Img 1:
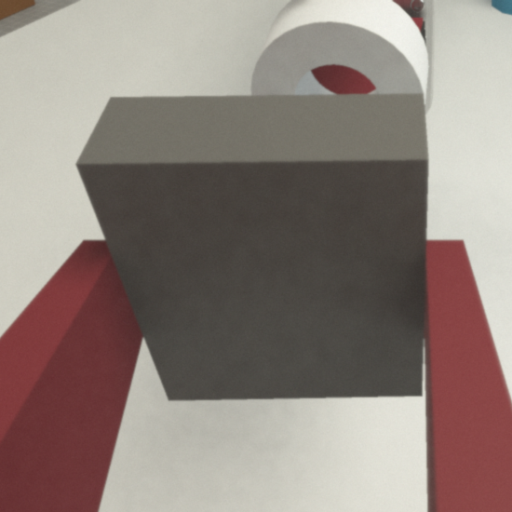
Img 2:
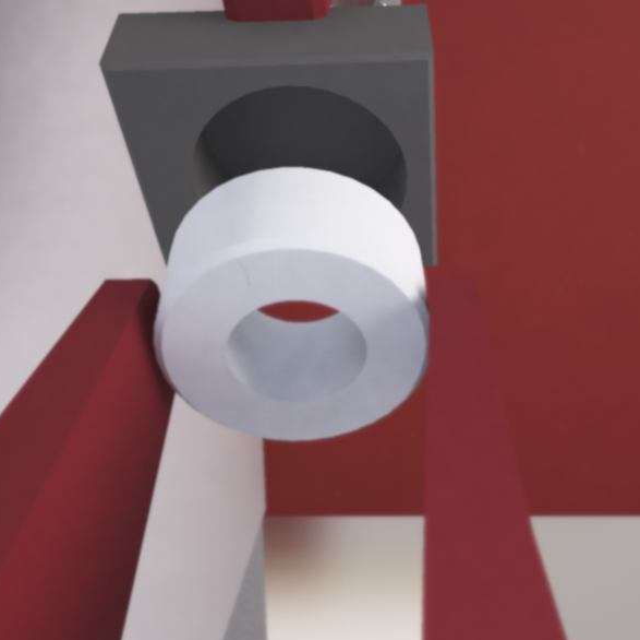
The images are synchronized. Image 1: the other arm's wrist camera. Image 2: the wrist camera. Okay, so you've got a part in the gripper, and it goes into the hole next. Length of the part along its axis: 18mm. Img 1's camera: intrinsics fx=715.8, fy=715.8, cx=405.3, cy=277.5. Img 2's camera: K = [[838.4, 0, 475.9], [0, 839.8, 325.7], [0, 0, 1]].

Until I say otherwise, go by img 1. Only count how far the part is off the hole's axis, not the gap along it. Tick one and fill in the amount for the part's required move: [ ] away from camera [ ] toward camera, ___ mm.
Away from camera, 3.4 mm
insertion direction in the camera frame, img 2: [-0.11, -0.72, 0.69]
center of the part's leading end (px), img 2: [299, 275]
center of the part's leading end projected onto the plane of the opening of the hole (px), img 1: [328, 207]

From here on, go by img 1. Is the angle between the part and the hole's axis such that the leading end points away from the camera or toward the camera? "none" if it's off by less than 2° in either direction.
away

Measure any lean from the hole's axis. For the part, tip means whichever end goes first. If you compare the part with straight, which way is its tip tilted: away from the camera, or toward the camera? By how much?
Away from the camera, 3 degrees
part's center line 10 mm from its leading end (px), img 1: [343, 80]
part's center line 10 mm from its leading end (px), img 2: [298, 316]
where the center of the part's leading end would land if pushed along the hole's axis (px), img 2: [306, 143]
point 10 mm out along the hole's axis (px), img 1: [290, 184]
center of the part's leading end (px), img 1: [337, 103]
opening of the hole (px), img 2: [302, 180]
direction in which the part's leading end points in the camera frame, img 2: [-0.14, -0.65, 0.75]
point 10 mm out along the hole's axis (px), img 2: [300, 212]
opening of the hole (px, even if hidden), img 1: [285, 216]

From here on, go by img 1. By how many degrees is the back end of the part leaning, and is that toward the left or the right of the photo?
5°, toward the right.

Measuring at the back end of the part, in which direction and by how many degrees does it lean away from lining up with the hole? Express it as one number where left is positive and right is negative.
-5°
